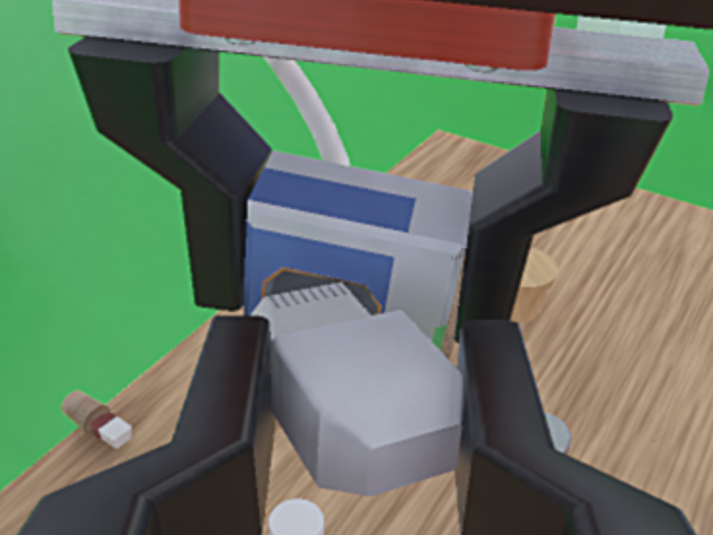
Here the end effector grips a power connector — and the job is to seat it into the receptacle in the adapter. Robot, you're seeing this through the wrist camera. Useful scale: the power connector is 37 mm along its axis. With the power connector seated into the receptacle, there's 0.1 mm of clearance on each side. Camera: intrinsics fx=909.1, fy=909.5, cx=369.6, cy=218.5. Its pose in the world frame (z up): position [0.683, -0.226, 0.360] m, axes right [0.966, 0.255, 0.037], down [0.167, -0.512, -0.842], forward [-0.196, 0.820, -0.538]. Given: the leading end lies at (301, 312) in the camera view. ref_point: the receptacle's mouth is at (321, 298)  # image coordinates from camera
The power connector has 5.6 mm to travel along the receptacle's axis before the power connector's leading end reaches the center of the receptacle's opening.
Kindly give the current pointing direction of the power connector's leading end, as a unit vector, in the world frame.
[-0.66, 0.75, -0.08]
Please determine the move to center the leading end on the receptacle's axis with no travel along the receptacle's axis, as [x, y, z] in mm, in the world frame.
[1.9, 0.3, -1.5]
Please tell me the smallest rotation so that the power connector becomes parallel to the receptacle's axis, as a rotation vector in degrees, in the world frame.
[8, 3, -36]
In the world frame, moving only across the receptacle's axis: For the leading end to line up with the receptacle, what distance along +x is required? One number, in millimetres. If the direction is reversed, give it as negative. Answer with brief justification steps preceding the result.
Move right ≈ 2.2 mm, along [0.96, 0.10, -0.25]
Move farther from the camera ≈ 1.0 mm, along [-0.26, 0.05, -0.96]
x: 2.2 × 0.96 + 1.0 × -0.26 = 1.9 mm
=> 1.9
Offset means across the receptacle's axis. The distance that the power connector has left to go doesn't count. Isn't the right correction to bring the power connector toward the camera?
No
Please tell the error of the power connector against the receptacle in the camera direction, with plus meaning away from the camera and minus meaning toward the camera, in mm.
-1.0 mm
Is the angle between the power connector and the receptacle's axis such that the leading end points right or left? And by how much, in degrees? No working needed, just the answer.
Left, 33°
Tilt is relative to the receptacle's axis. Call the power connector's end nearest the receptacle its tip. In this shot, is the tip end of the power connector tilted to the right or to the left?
It's tilted to the left.
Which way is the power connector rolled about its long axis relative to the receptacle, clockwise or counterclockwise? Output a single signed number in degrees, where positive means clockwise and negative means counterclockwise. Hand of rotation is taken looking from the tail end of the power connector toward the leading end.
-1
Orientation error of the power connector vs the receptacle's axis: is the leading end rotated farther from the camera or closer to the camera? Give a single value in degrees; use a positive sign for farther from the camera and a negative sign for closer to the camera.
20
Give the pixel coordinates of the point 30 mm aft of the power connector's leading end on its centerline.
(389, 427)
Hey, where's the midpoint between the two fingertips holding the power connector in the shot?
(364, 373)
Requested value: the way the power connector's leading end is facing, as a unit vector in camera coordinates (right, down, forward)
[-0.45, -0.43, 0.78]
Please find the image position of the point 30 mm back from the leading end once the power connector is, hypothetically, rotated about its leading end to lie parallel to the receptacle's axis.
(249, 463)
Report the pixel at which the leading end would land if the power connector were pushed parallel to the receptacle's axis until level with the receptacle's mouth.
(309, 290)
